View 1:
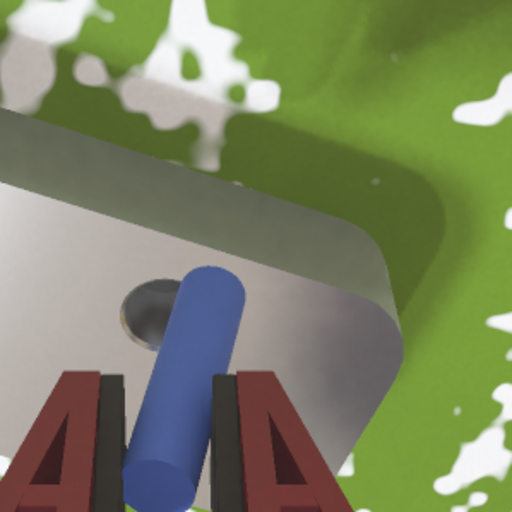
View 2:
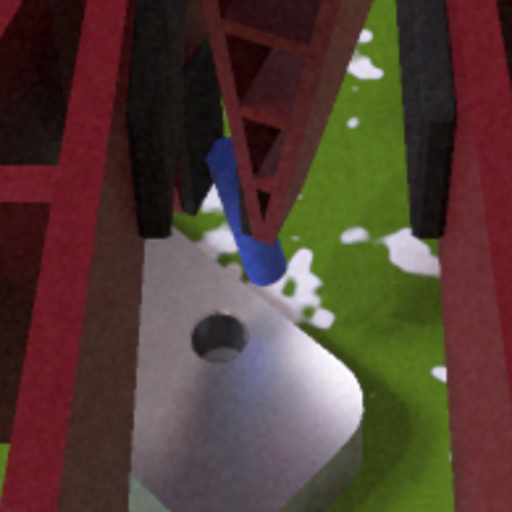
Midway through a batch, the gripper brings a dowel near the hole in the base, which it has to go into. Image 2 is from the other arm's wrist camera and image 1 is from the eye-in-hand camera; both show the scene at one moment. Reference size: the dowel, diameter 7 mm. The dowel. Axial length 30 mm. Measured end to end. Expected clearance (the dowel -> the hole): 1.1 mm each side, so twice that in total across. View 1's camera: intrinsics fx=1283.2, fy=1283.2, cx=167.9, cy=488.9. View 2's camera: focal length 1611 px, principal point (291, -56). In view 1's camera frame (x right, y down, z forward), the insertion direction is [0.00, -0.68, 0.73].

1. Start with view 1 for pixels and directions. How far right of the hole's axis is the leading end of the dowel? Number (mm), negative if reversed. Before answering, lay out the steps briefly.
Leading end at (212, 294), hole at (164, 316)
Gap along the axis ≈ 9.7 mm
Pushed straight in, it lands at (210, 243)
Its miss has a component of 47.0 px right
Scale that way ≈ 8.93 px/mm
Offset = 47.0 / 8.93 = 5.3 mm
=> 5.3
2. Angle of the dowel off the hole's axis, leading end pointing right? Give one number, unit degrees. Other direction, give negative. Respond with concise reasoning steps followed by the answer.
Leading end at (212, 294)
20 mm back along its center line: (176, 417)
If it were straight, that would be at (218, 418)
The difference has a component of 41.2 px left
At about 10.79 px/mm, that's 41.2 / 10.79 = 3.8 mm
Its back end leans asin(3.8 / 20) = 11° that way, so its leading end points right
=> 11
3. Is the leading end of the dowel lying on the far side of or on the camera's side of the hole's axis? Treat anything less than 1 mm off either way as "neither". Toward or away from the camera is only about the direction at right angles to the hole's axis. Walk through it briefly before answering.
View 1: leading end at (212, 294), hole at (164, 316)
View 2: leading end at (267, 269), hole at (218, 336)
Let g be the gap along the axis, d the offset away from view 1's camera, and s the offset to the right in view 1
s ≈ 5.3 mm
In view 1 it looks -2.3 mm out along the axis: 0.58 g + 0.81 d - 0.02 s = -2.3
In view 2 it looks 10.0 mm out along the axis: 0.52 g - 0.75 d - 0.41 s = 10.0
Solving: g = 9.6 mm, d = -9.6 mm
=> Camera's side
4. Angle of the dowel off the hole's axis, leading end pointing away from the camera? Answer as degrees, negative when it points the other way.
0
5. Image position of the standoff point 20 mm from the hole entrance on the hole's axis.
(164, 429)
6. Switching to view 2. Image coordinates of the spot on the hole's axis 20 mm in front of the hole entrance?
(212, 270)
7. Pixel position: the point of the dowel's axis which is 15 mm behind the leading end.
(247, 213)
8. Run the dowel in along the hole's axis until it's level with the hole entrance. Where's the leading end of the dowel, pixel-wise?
(268, 300)
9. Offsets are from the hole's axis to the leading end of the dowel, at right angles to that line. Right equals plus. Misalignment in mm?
9.0 mm
